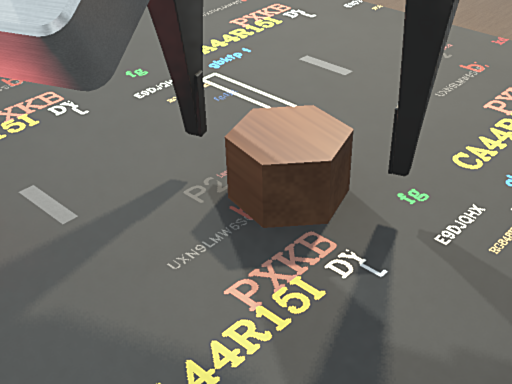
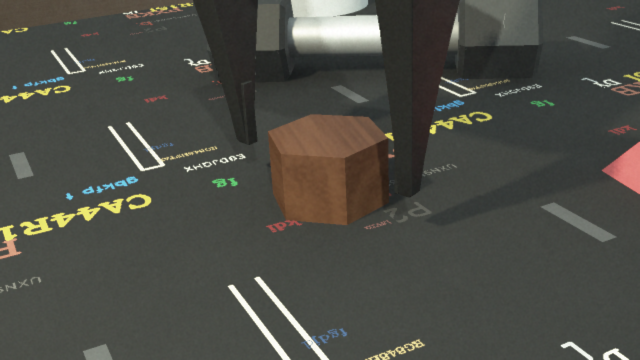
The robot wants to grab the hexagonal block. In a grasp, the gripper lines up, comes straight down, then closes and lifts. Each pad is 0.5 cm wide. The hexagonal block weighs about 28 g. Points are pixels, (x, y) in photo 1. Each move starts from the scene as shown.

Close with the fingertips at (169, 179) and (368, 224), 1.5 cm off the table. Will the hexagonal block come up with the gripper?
No.

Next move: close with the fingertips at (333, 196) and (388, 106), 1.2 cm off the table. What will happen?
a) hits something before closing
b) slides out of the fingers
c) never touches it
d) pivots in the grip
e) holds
a

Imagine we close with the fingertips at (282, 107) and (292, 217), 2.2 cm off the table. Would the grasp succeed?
Yes

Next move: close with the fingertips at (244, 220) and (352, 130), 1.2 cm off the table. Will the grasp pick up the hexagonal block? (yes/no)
yes

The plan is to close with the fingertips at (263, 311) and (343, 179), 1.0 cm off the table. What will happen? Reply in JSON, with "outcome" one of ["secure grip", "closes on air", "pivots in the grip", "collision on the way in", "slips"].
{"outcome": "collision on the way in"}

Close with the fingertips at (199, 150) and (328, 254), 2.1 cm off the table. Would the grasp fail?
Yes.

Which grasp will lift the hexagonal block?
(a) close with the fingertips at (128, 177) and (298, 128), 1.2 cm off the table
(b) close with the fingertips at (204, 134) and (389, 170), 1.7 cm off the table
(b)

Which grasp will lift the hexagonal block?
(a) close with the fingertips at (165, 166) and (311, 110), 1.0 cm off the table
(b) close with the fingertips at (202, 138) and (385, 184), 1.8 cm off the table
(b)
